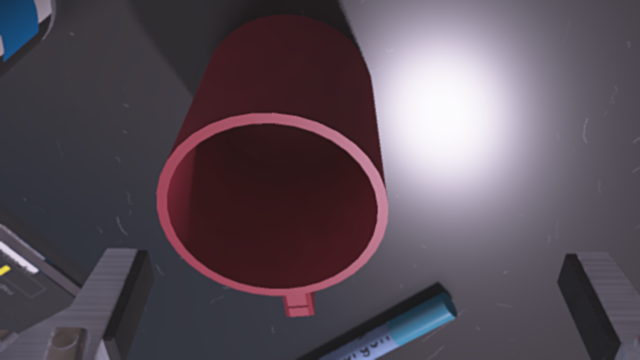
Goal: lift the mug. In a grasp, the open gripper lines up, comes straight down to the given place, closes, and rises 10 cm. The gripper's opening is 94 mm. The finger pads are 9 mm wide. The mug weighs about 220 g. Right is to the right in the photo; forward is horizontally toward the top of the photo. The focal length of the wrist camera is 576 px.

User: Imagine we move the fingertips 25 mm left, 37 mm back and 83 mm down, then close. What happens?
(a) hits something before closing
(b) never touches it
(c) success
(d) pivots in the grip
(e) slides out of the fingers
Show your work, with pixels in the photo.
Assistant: Open fingertips: (159, 184) and (402, 185)
Their height above the table: 66 mm
Way in: clear.
The fingers overlap it by 23 mm from their tips.
Width at the pads: 79 mm
Once gripped, the pads press on it head-on.
Weight: about 220 g
Center of mass: (285, 150), 2 mm horizontally from the middle of where it's gripped
The pads can hold that.
Answer: c

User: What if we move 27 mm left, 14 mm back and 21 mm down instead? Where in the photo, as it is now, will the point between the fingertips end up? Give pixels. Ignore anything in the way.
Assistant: (252, 247)
